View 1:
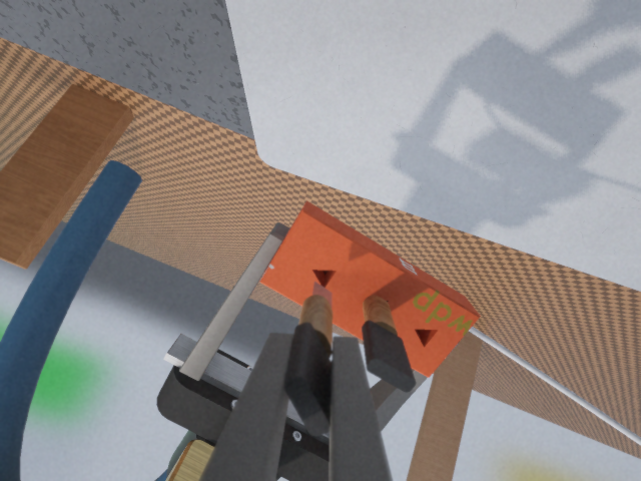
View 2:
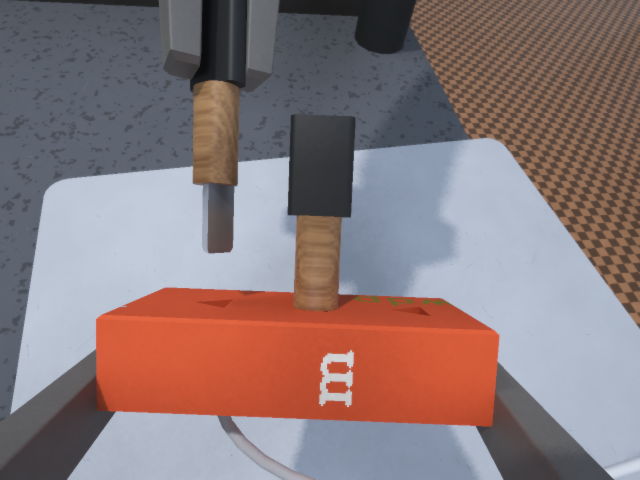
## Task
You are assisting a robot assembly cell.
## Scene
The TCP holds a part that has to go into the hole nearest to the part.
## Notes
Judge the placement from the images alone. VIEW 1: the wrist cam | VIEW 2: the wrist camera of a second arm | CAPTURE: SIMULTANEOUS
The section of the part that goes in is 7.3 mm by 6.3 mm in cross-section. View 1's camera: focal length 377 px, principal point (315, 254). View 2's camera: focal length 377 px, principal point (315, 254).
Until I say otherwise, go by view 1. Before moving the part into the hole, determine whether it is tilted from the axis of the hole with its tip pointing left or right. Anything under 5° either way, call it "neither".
neither
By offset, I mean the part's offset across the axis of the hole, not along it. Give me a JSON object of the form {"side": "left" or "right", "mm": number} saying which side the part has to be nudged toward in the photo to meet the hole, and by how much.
{"side": "right", "mm": 1.0}
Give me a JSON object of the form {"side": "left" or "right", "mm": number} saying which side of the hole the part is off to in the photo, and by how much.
{"side": "left", "mm": 1.0}
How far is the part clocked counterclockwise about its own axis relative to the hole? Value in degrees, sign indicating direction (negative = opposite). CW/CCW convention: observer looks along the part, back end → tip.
-34
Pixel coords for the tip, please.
(319, 290)
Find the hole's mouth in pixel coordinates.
(324, 276)
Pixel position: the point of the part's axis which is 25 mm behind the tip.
(315, 326)
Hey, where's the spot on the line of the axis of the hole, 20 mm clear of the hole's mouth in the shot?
(322, 299)
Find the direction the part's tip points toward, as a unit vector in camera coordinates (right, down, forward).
[0.05, -0.31, 0.95]
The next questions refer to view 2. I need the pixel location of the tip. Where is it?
(214, 252)
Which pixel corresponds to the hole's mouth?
(217, 302)
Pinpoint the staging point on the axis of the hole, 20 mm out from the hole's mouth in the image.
(219, 214)
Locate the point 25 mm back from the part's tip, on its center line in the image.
(216, 137)
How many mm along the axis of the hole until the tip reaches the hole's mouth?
11.6 mm
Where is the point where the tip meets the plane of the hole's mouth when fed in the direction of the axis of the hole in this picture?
(213, 303)
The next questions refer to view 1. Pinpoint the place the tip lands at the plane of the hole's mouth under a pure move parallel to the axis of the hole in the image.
(321, 277)
